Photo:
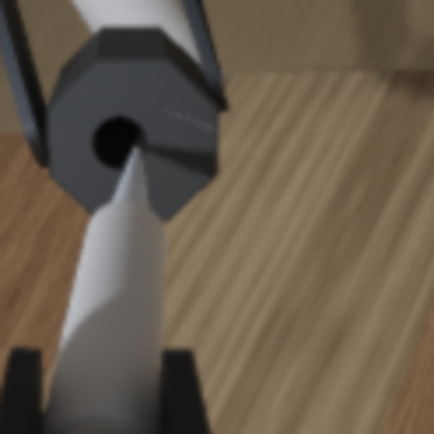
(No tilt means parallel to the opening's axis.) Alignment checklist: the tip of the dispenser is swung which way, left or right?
right
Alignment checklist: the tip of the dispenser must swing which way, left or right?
left
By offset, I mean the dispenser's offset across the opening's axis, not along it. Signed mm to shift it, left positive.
4.3 mm
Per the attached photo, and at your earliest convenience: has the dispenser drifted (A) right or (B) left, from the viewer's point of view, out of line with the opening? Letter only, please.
A
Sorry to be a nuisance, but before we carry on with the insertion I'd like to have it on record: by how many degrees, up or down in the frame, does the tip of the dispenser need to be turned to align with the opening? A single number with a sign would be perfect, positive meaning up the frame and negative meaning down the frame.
-2°
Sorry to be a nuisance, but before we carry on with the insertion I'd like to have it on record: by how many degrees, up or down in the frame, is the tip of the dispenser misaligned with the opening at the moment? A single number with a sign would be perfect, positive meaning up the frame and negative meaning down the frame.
+2°
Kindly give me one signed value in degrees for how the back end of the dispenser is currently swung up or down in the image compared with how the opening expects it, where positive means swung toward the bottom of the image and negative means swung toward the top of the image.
+2°
